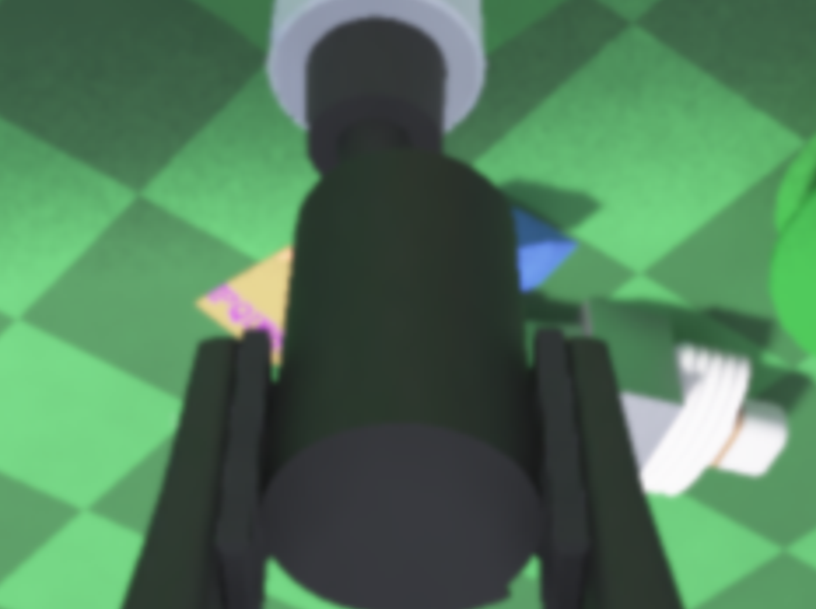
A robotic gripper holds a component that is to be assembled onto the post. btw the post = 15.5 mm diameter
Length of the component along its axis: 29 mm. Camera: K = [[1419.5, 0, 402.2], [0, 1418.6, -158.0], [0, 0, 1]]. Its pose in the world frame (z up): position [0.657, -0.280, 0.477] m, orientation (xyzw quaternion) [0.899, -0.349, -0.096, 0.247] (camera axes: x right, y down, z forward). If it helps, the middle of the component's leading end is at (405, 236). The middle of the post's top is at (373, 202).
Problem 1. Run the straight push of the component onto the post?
Not yet. Swing the component's tail end 5° away from the camera, pivoting on its leading end. Move the component 0.0030 m left and 0.0082 m away from the camera. Then slide it straight on.
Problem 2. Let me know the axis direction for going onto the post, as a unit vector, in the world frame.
[0.00, 0.00, -1.00]
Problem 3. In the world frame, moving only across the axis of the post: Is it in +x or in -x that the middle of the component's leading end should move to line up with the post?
-x
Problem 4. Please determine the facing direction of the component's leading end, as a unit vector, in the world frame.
[-0.05, -0.07, -1.00]
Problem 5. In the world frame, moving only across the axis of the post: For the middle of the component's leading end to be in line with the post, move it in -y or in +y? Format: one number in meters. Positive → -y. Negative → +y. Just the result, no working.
+0.0039
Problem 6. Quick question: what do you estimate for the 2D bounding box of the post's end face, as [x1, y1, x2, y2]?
[349, 184, 397, 219]
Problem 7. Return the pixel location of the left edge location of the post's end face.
(349, 202)
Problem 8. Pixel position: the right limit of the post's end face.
(397, 202)
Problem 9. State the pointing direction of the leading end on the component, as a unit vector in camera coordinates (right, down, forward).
[0.01, -0.44, 0.90]
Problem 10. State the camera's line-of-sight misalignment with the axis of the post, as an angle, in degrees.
45°
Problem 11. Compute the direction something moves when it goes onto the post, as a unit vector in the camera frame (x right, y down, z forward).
[0.00, -0.51, 0.86]
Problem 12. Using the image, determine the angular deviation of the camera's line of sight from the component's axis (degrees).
41°
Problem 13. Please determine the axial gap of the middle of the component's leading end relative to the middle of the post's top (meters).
0.0122 m
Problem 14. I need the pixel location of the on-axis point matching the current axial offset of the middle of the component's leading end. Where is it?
(370, 301)
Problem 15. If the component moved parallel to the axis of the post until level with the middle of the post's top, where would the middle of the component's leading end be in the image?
(405, 138)
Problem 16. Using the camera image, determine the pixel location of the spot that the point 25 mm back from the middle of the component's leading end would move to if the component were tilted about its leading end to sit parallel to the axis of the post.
(406, 499)
